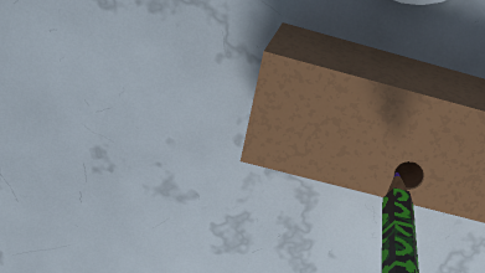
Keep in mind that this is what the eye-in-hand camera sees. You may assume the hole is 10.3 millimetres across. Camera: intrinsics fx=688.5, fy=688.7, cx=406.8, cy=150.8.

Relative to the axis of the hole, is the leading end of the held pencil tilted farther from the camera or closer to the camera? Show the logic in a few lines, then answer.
If it were straight, the held pencil would be seen about 26° from end-on
It's seen about 23° from end-on
Its tail end leans 26 - 23 = 3° closer to the camera, so its leading end points farther from the camera
=> farther
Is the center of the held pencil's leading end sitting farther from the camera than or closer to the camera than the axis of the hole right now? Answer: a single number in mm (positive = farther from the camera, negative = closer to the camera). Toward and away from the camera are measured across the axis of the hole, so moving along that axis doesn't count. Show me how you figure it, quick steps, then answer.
Leading end at (397, 173), hole at (408, 175)
Gap along the axis ≈ 11.3 mm
Pushed straight in, it lands at (397, 159)
Its miss has a component of 16.1 px closer to the camera
Scale that way ≈ 2.61 px/mm
Offset = 16.1 / 2.61 = 6.2 mm
=> -6.2
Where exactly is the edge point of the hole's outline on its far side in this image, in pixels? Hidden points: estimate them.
(409, 188)
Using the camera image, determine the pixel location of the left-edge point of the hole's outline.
(394, 175)
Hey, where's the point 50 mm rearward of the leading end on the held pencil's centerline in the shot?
(399, 248)
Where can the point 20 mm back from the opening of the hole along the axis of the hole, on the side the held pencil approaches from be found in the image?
(409, 202)
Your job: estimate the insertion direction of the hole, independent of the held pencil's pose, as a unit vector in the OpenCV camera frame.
[-0.01, -0.40, 0.92]
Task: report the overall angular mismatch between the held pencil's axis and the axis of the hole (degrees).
3°
